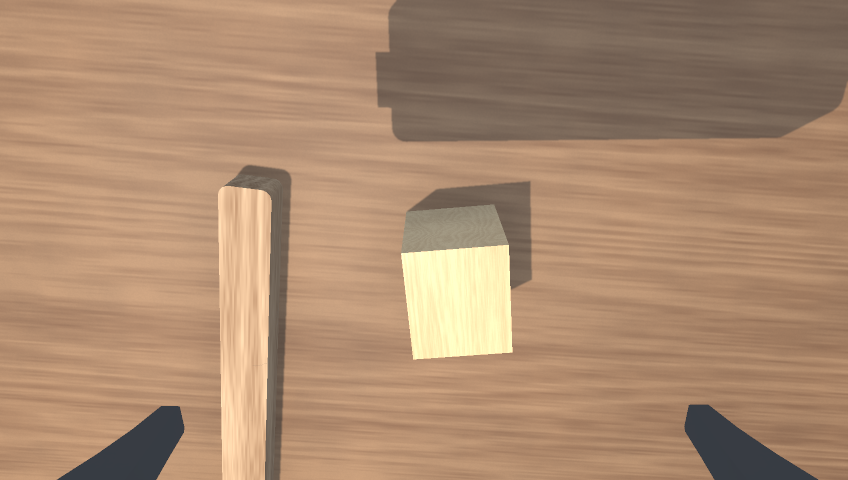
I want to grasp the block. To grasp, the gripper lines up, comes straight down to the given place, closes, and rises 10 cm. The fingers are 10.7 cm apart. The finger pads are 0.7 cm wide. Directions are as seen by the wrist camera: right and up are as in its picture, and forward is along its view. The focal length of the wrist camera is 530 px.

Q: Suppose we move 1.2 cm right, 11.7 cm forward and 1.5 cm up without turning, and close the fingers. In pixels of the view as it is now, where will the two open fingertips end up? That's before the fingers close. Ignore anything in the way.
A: (332, 291) and (579, 290)

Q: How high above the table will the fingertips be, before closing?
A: 4.6 cm

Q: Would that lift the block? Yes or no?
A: Yes
